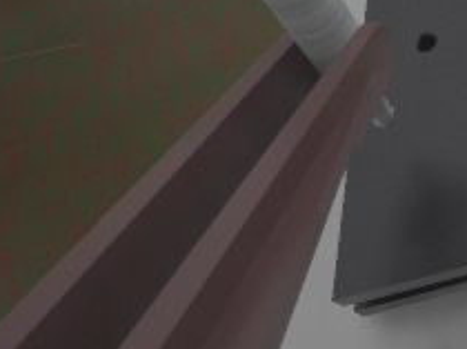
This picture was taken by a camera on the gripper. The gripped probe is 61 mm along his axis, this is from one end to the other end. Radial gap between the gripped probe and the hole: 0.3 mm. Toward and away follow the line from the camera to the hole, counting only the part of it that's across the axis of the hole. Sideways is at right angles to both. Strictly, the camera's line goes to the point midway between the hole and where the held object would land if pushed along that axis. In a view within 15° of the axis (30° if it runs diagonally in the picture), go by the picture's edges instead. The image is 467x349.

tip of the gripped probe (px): (391,127)
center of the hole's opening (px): (425,41)
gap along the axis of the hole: 9.3 mm
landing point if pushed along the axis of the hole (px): (402,144)
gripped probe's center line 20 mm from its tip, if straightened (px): (361,82)
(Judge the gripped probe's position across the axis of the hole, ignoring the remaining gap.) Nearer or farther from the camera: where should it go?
farther
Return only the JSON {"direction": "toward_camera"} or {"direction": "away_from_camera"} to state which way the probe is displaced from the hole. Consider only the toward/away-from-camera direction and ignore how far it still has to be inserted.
{"direction": "toward_camera"}
